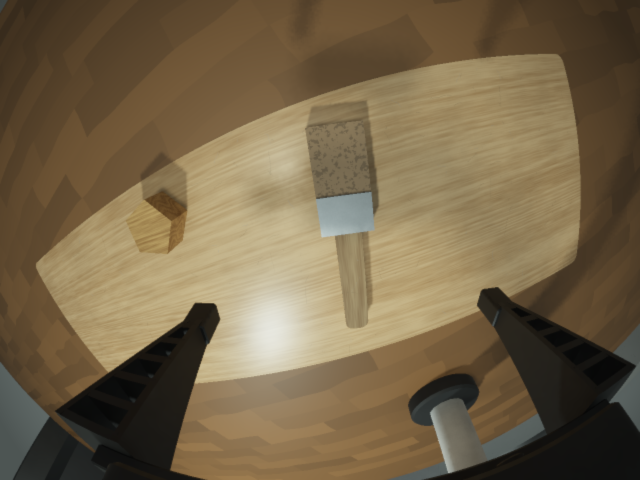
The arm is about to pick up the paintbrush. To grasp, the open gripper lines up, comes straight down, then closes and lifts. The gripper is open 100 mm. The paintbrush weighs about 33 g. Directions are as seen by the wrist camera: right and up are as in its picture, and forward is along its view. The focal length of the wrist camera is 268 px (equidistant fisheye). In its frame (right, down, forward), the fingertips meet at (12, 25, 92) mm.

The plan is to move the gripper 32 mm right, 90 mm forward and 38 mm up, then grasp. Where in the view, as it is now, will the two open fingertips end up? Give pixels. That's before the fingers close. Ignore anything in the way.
(311, 224) and (448, 219)

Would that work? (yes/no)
yes
